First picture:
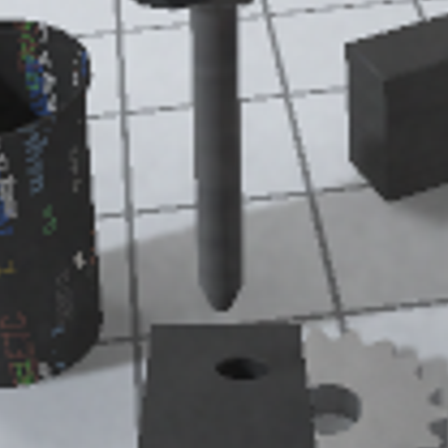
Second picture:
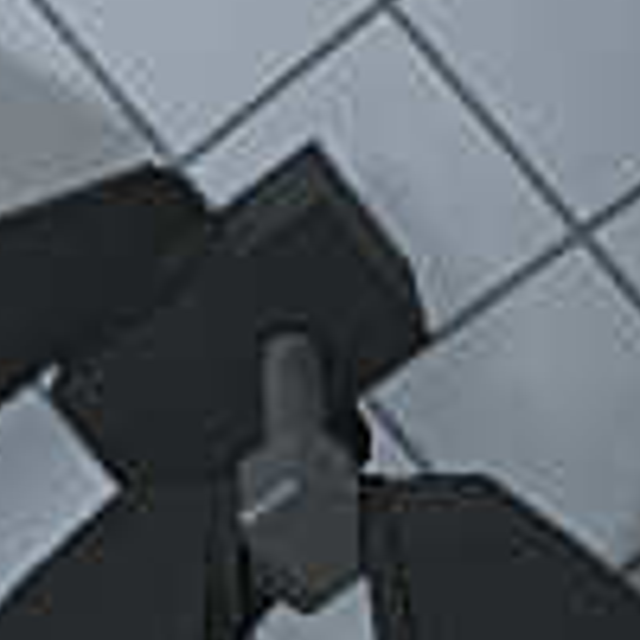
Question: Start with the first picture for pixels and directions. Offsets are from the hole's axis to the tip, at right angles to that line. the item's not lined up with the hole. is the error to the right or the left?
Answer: to the left

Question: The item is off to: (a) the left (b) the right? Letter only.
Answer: a

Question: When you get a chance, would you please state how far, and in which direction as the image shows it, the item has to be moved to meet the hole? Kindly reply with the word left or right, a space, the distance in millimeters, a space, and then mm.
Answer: right 2 mm

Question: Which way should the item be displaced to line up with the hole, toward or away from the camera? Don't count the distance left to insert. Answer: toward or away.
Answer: toward
